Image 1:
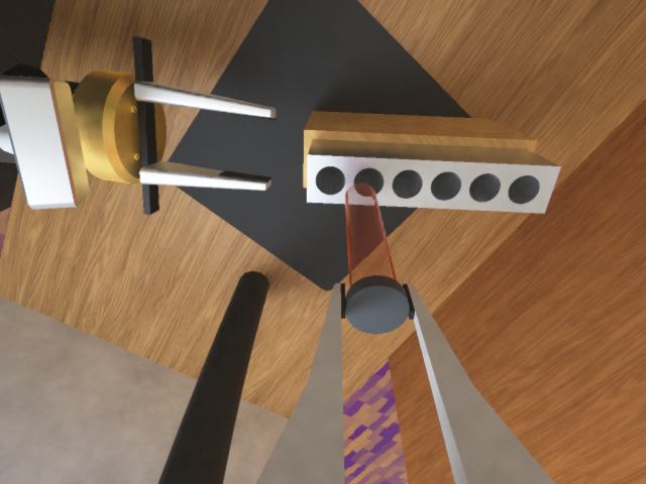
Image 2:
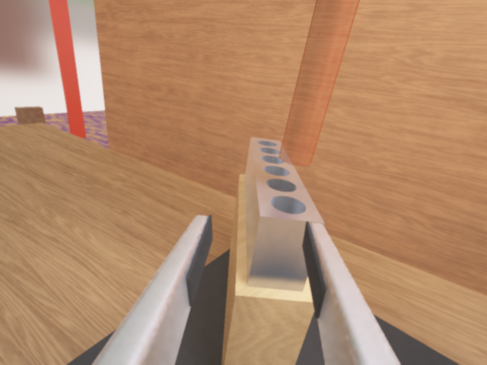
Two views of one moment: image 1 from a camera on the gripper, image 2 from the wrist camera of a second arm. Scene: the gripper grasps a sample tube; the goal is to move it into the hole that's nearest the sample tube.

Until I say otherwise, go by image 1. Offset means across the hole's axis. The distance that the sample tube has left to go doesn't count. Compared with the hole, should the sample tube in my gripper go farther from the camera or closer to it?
It should go closer to the camera.
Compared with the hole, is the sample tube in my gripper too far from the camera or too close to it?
It's too far from the camera.
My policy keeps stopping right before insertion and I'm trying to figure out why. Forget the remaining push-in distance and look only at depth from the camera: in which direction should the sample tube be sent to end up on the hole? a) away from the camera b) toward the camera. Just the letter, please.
b
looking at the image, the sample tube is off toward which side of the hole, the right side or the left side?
the left side
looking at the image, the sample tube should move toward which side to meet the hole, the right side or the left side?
the right side
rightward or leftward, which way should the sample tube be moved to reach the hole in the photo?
rightward
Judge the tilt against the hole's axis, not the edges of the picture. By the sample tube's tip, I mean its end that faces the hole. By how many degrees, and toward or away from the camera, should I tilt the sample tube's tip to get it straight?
2 degrees, away from the camera.
